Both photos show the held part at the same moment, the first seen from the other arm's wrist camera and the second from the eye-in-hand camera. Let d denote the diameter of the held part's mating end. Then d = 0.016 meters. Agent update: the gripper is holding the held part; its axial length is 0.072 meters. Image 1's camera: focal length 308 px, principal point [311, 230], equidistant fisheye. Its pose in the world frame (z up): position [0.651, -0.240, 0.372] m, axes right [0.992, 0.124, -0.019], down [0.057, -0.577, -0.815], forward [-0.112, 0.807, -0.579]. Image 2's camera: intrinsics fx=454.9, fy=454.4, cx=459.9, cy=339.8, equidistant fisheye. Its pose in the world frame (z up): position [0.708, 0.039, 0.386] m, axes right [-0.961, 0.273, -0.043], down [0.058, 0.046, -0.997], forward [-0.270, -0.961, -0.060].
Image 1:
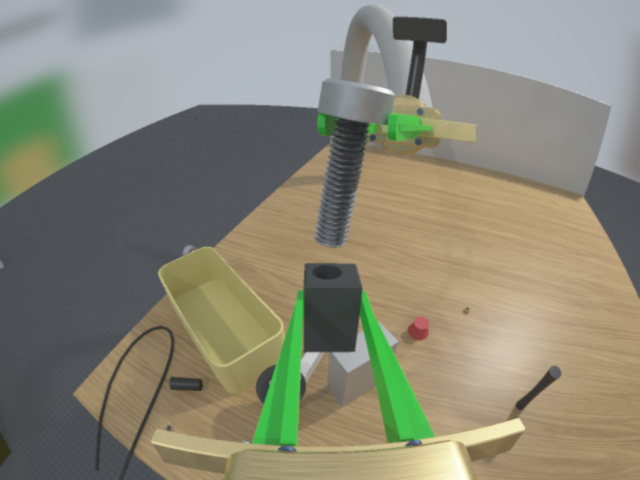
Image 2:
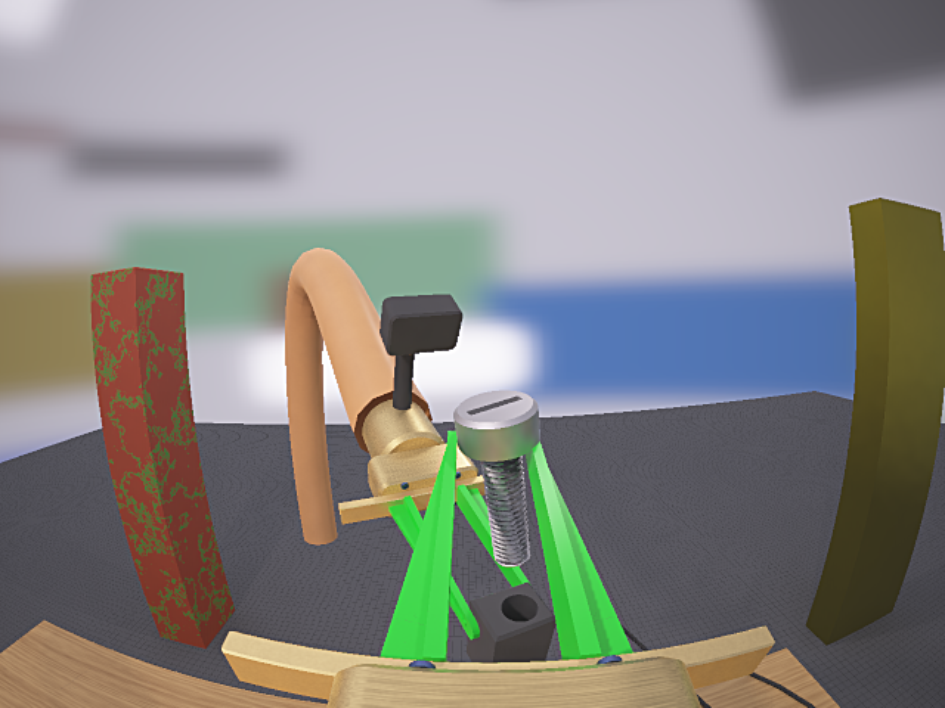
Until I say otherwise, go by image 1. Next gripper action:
Swing the held part's back end 8° left and 5° away from the camera, pivoting on its leading end. Shift the held part 1 mm left and 12 mm away from the camera. Then push it straight in.
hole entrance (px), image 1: [327, 272]
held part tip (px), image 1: [329, 240]
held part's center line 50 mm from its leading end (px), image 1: [350, 136]
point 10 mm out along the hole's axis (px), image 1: [327, 255]
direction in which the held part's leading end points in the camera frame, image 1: [-0.15, 0.88, 0.44]
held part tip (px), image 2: [512, 555]
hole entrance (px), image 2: [519, 607]
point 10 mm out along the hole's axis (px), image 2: [522, 594]
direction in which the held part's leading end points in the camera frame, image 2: [0.14, 0.95, 0.26]
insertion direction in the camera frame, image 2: [-0.03, 0.95, 0.30]
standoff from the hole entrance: 24 mm
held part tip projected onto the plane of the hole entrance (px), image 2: [507, 590]
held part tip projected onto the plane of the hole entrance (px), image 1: [328, 282]
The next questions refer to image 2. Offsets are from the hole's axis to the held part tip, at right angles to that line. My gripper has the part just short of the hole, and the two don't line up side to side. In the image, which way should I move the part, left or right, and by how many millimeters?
Right, 7 mm
